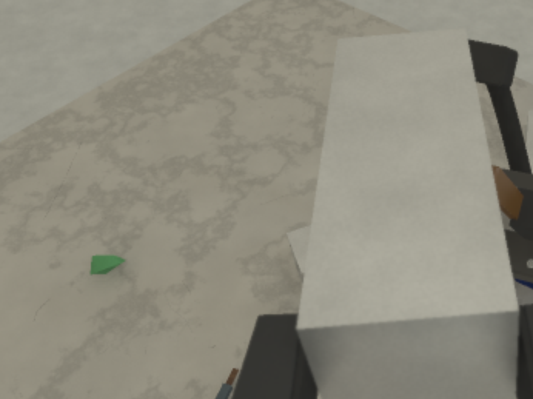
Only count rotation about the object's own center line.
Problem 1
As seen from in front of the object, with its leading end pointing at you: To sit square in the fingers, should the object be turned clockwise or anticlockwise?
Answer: Anticlockwise
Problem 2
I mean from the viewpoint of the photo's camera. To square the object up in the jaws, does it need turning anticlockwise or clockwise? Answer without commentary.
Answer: Clockwise
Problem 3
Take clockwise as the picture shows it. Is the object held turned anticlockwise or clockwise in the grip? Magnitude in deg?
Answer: 4.0° anticlockwise
